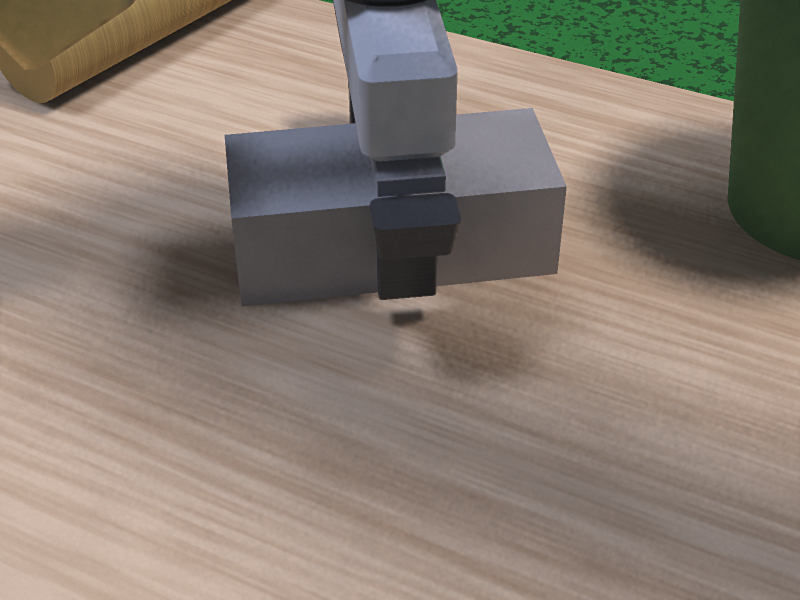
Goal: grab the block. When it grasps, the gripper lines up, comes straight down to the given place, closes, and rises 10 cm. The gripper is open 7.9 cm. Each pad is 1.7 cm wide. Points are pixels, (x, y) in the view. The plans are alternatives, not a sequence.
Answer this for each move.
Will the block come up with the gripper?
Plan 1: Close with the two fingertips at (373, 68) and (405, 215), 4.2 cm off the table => No
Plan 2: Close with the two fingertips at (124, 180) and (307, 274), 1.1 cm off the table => No
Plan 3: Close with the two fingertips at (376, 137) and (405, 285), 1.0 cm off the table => Yes
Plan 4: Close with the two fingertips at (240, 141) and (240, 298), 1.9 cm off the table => Yes
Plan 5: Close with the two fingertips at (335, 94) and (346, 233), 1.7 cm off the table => No
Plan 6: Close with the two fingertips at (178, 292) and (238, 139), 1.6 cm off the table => No
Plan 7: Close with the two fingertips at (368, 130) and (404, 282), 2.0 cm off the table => Yes
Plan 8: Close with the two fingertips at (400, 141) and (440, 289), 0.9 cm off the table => Yes
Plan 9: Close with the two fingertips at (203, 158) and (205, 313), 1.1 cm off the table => No
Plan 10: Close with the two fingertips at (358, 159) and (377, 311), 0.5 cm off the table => Yes
